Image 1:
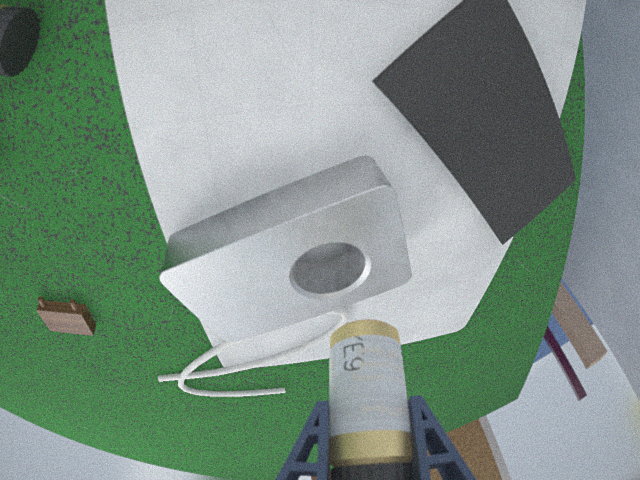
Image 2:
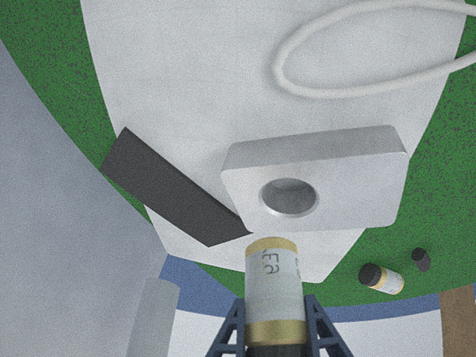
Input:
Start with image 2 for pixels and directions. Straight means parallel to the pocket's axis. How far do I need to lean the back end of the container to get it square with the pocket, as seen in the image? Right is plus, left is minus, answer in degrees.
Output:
-11°
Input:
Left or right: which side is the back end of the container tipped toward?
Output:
Right
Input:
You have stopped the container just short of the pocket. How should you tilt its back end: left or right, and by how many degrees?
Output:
Left, 11°
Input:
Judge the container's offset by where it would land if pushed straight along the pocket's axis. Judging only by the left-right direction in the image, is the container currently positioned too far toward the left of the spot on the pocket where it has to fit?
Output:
Yes
